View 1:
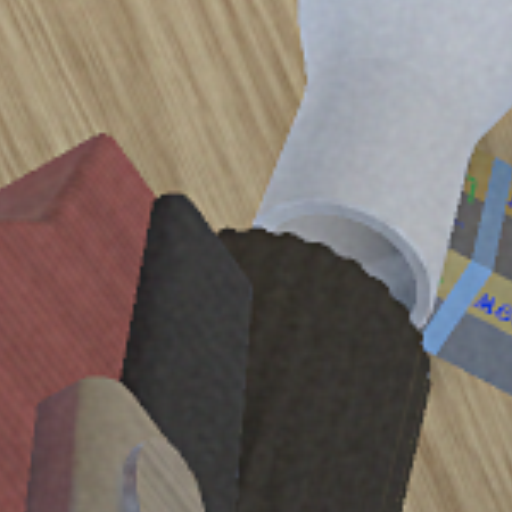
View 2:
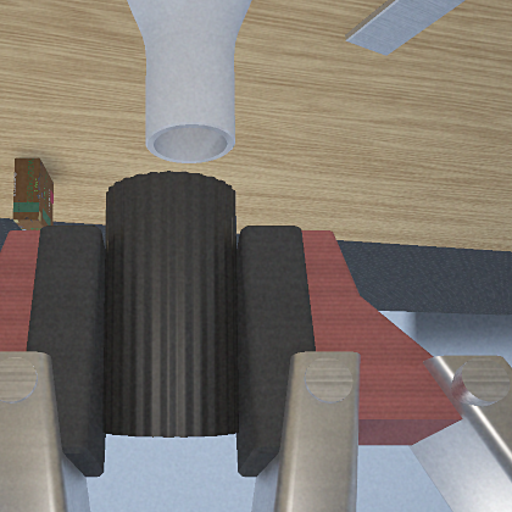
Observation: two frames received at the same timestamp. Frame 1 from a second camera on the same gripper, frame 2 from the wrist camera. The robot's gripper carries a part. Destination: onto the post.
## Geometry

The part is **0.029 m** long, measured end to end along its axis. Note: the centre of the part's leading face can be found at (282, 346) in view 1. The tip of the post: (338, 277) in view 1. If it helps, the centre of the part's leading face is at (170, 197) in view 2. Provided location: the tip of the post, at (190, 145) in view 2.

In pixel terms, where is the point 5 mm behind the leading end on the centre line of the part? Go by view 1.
(252, 431)
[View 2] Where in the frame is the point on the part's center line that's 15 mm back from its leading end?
(170, 315)
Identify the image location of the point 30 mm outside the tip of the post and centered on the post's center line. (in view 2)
(191, 382)
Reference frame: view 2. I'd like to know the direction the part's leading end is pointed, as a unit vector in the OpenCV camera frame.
[0.00, -0.99, 0.11]
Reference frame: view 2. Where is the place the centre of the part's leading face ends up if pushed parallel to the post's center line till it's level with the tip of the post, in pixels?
(170, 145)
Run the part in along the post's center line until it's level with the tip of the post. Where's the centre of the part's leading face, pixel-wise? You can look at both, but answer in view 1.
(316, 245)
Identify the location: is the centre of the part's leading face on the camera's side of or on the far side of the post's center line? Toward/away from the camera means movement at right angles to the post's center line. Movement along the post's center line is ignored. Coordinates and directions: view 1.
camera's side
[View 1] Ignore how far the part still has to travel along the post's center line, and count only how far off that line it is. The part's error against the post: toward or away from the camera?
Toward
